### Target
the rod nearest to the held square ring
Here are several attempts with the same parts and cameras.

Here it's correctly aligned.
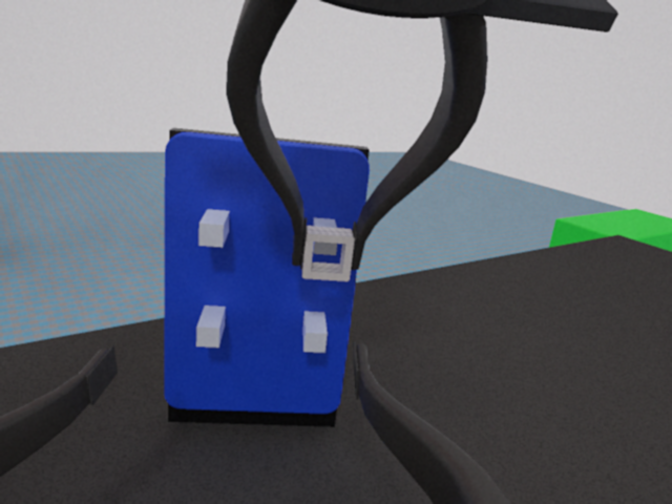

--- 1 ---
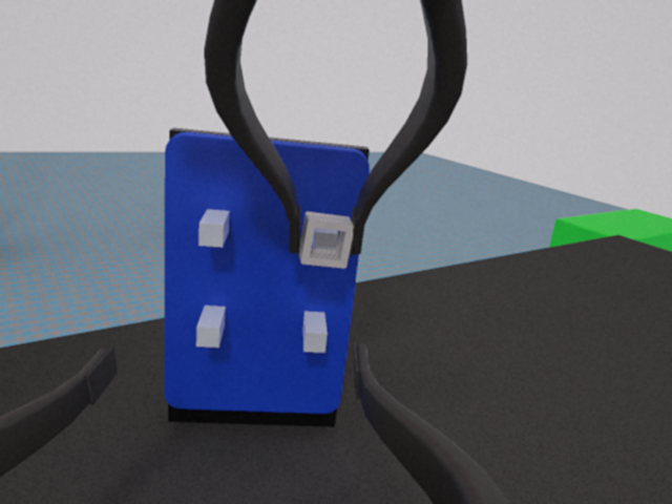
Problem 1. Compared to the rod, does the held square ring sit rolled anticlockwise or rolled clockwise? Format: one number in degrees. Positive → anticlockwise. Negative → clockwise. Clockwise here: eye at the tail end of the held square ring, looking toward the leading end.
-4.3

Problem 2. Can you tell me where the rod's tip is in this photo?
(325, 243)
